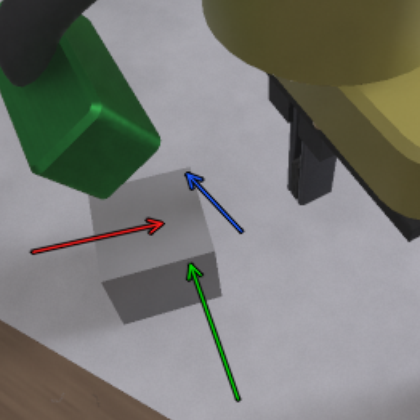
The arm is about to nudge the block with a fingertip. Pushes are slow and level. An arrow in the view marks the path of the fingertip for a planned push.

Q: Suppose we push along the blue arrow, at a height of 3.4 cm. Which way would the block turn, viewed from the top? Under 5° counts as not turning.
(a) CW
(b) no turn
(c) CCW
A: c
